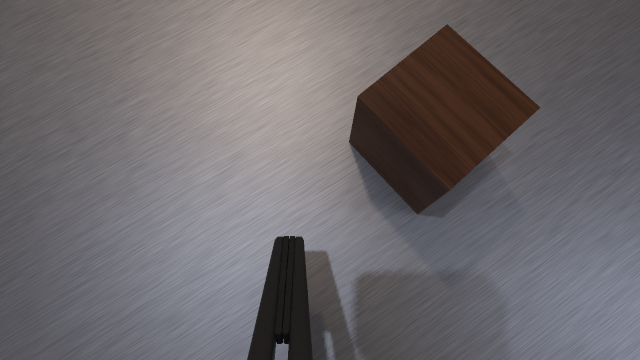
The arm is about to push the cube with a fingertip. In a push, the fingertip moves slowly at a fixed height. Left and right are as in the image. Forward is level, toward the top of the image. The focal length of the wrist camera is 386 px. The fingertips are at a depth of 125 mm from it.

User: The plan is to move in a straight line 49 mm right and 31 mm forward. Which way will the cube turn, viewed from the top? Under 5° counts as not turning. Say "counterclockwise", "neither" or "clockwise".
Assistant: counterclockwise

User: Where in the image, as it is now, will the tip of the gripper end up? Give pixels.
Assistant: [433, 150]

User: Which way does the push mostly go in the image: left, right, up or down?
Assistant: right

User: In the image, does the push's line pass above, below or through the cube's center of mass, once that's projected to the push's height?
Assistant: Below it

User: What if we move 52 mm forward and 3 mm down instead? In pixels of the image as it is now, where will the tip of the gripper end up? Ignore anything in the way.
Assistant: [293, 100]

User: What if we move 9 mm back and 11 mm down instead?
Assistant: [291, 269]

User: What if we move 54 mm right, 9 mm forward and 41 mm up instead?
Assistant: [515, 180]

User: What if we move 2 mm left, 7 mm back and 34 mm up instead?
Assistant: [268, 254]
